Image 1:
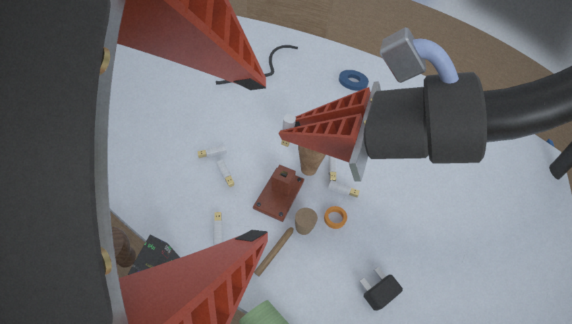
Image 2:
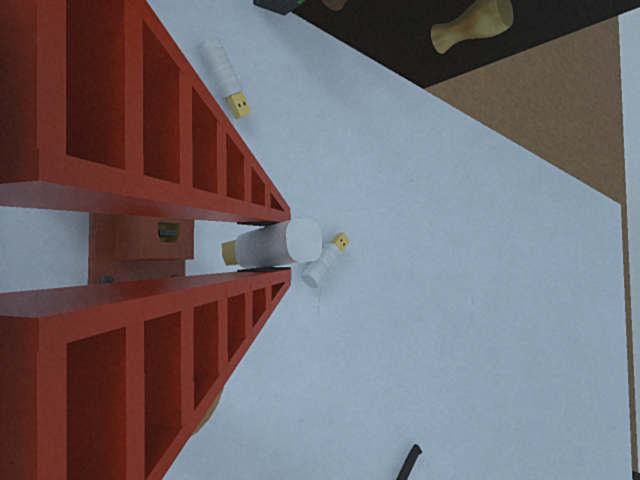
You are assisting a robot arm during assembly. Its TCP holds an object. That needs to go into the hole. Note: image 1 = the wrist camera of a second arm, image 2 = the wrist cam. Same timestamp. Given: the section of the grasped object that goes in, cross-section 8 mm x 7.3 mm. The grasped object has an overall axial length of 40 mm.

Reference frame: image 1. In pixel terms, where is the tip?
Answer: [285, 143]
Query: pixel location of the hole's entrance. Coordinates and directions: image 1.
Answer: [283, 173]
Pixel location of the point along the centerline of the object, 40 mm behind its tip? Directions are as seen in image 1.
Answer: [289, 118]
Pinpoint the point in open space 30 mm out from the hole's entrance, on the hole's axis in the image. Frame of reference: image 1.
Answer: [285, 157]
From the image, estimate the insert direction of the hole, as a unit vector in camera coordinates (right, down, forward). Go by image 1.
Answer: [-0.05, 0.63, 0.78]
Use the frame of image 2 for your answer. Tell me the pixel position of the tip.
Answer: [233, 254]
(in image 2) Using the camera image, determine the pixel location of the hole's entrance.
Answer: [168, 232]
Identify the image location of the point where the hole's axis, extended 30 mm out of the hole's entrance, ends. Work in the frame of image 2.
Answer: [204, 225]
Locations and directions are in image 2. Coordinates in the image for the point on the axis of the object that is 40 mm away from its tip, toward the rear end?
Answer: [304, 240]
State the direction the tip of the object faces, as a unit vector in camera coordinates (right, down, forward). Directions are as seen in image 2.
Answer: [-0.61, 0.12, 0.78]
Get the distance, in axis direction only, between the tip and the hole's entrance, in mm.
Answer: 40.8 mm
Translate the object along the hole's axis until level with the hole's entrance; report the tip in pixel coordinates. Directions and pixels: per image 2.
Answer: [179, 258]
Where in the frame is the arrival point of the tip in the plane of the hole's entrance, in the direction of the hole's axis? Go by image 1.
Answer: [283, 166]
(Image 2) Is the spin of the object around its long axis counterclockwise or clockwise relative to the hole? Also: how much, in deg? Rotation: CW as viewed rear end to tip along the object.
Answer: counterclockwise, 2°
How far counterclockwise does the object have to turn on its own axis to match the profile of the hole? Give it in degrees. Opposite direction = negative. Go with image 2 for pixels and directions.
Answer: -2
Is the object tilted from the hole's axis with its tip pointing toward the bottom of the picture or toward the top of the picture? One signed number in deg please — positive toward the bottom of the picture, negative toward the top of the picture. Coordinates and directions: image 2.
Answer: 4
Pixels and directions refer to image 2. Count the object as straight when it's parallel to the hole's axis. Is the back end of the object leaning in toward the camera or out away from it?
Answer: toward
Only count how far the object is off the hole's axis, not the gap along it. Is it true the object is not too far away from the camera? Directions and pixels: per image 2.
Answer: No
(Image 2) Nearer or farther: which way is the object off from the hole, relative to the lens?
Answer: Farther
